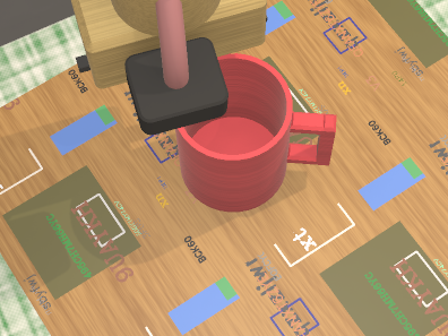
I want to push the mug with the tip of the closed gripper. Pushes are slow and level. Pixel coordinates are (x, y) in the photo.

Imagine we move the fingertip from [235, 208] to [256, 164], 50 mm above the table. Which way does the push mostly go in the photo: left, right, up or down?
up

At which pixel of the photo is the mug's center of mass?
[242, 140]

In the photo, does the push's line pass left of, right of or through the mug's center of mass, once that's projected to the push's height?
Right of it

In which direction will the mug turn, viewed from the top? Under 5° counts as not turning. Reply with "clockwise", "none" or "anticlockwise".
anticlockwise
